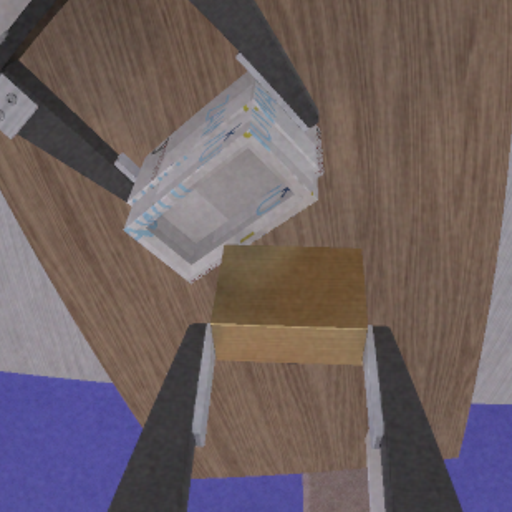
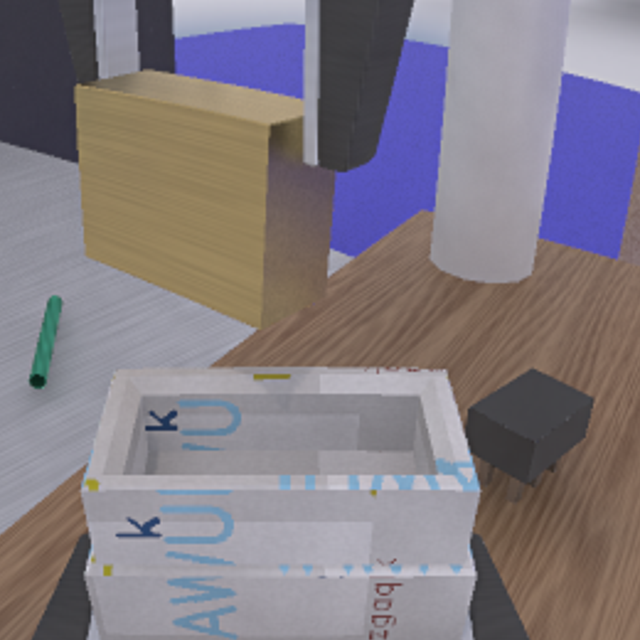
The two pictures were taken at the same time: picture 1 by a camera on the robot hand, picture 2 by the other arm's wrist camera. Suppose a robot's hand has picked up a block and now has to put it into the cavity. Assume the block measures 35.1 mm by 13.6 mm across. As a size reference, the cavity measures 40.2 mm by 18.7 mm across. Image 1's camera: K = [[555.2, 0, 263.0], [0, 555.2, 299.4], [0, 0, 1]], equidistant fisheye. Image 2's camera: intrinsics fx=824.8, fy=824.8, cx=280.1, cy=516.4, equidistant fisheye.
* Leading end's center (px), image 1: (292, 264)
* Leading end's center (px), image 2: (199, 275)
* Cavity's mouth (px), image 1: (216, 215)
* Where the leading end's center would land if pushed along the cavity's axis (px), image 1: (292, 235)
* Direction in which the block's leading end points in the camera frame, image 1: [0.07, -0.73, 0.68]
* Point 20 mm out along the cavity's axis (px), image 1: (207, 263)
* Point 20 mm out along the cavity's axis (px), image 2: (280, 285)
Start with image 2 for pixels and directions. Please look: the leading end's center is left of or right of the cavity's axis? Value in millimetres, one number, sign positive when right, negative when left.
-10.6
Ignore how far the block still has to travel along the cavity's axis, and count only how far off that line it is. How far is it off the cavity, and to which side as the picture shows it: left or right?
10.6 mm to the left
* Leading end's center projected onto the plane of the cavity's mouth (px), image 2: (203, 349)
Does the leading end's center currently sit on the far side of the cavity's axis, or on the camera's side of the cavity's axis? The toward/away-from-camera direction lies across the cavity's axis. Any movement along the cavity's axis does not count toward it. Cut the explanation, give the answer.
Far side
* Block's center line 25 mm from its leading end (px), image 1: (289, 339)
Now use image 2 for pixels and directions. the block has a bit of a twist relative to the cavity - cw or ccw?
cw
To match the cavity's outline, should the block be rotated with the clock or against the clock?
against
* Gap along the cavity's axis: 12.5 mm
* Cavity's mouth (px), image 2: (280, 420)
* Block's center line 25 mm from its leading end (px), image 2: (199, 106)
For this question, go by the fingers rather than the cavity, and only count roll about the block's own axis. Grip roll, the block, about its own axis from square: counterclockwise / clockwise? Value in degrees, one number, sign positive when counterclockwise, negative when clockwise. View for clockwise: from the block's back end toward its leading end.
0
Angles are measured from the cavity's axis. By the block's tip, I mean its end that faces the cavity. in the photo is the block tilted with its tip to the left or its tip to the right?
left
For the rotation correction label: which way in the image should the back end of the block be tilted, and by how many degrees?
Left, 3°
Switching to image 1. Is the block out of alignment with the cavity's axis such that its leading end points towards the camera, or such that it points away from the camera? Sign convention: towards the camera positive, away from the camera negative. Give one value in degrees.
2
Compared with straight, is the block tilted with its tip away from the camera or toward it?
It's tilted with its tip toward the camera.
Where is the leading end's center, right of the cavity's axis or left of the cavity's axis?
Right
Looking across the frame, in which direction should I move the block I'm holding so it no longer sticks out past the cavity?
To the left.
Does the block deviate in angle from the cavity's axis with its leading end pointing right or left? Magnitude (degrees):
Right, 1°
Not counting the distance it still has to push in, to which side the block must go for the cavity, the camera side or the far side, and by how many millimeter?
To the camera side, 4.7 mm.
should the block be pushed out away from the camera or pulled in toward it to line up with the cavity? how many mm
pulled in toward the camera, 4.7 mm
